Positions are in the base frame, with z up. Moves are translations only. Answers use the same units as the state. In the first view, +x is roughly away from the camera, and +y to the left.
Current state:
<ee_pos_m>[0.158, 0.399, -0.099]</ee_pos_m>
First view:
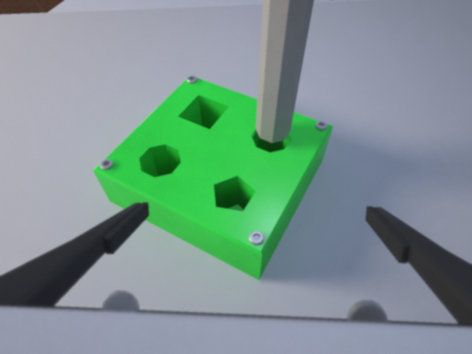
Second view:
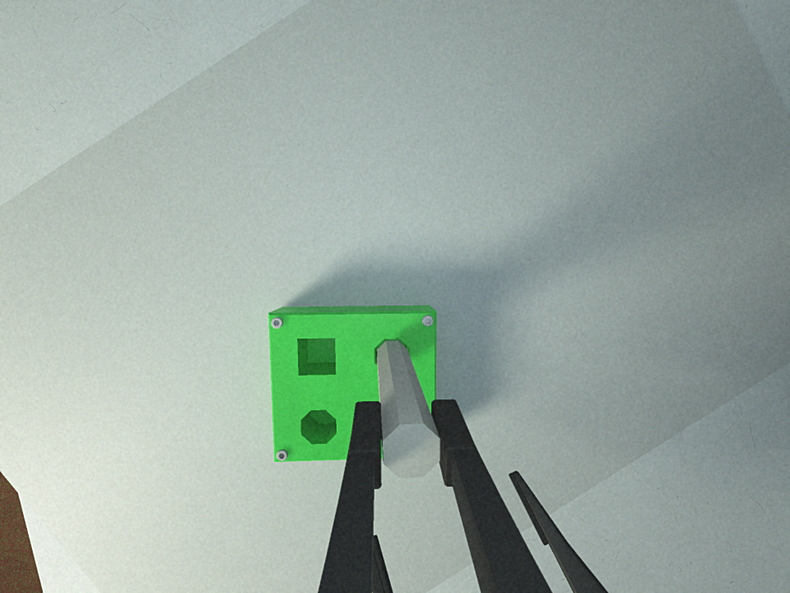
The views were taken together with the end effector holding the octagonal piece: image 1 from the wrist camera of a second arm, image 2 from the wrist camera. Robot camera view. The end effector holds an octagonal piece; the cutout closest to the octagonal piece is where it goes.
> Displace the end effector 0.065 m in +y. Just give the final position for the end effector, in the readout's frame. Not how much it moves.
[0.158, 0.464, -0.099]
